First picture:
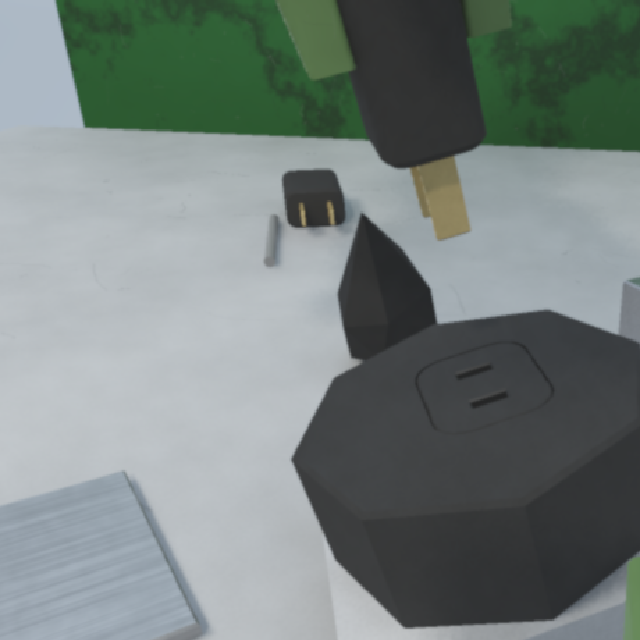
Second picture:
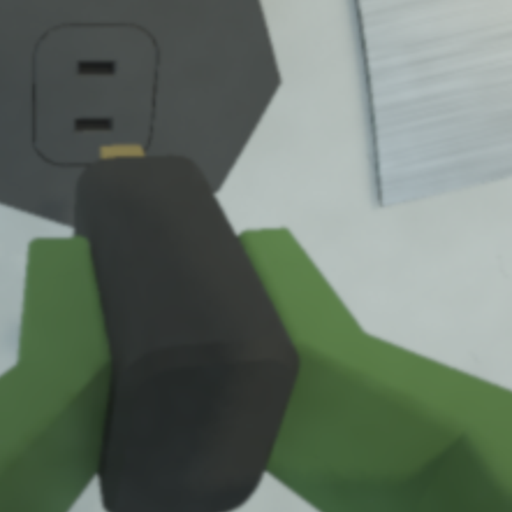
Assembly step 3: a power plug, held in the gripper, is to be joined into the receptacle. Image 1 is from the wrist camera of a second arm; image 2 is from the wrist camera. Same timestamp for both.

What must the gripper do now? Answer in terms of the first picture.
Move the power plug 1.1 mm left. Then slide it straight in.
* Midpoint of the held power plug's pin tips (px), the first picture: (446, 224)
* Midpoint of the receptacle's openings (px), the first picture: (481, 384)
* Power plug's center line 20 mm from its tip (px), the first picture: (419, 115)
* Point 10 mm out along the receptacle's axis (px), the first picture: (470, 343)
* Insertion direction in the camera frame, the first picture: [0.20, 0.81, 0.55]
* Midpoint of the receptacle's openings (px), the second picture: (94, 97)
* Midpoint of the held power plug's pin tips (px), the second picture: (117, 184)
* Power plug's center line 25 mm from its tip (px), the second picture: (146, 275)
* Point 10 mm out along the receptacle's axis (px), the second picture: (101, 118)
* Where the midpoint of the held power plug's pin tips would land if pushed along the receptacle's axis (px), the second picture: (89, 95)
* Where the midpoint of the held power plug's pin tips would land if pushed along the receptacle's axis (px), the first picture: (487, 383)
